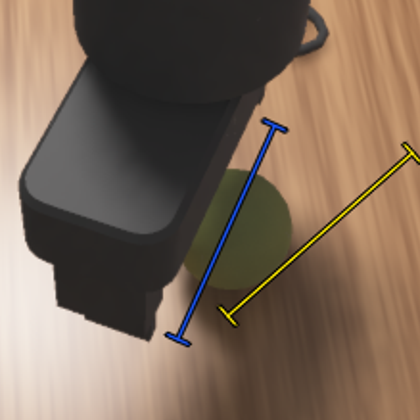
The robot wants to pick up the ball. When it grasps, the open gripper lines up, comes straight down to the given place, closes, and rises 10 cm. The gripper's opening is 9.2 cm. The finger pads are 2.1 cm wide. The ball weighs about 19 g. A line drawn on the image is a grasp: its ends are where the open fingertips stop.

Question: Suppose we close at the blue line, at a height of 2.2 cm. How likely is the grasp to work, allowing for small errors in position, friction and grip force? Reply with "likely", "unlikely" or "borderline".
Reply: likely
